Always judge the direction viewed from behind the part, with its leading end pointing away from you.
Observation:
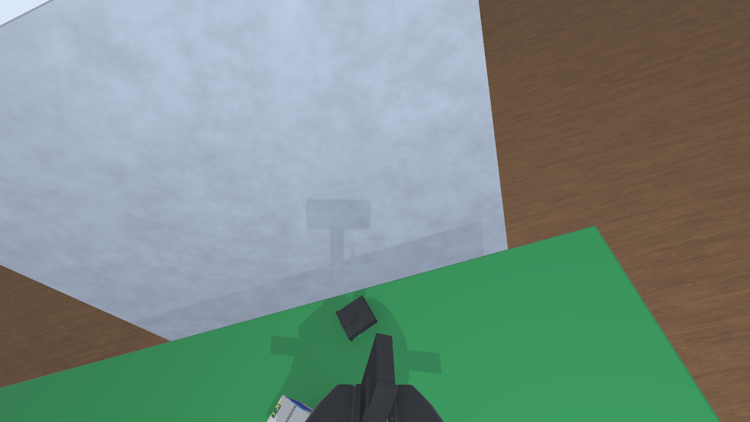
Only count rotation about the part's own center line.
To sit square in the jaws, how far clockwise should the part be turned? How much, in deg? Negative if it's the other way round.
-14

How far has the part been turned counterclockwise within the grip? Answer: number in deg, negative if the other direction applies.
-14
